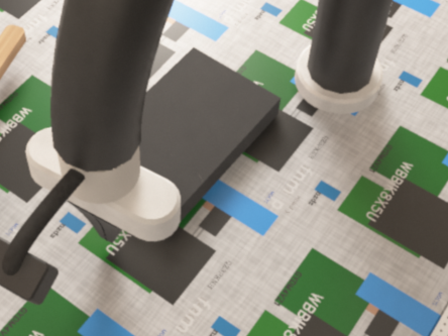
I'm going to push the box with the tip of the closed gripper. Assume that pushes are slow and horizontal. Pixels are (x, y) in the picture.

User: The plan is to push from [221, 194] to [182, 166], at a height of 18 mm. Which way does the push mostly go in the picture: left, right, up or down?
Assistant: left

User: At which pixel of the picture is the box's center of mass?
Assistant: [182, 133]

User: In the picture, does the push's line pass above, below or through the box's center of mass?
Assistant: Below it

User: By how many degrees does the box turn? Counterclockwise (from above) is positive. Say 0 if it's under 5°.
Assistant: -14
